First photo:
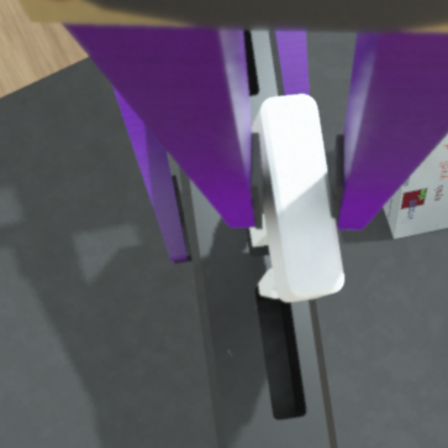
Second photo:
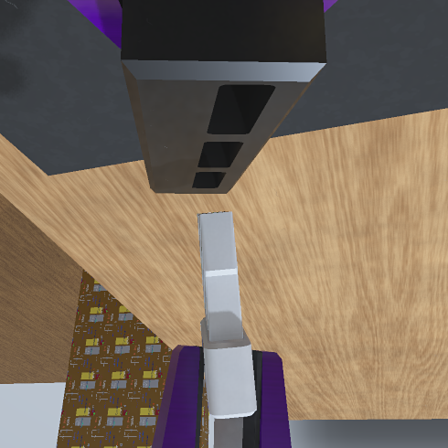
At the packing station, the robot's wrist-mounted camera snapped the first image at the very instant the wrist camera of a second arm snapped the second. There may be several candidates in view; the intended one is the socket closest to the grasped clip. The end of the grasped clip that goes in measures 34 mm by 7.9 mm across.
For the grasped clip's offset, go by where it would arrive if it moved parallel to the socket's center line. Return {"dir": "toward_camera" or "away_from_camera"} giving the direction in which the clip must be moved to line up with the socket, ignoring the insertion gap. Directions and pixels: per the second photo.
{"dir": "toward_camera"}
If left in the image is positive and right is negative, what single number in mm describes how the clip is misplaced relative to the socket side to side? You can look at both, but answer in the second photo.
+1.4 mm
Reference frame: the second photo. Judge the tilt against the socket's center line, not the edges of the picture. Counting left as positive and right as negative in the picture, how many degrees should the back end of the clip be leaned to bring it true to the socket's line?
4.4°
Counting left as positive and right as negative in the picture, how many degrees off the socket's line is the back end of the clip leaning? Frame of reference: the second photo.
-4.4°
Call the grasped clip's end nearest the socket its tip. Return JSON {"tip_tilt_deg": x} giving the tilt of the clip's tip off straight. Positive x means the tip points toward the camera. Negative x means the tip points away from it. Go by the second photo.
{"tip_tilt_deg": 5.7}
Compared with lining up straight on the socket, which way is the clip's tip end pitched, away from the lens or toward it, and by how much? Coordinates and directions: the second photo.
Toward the lens, 5.7°
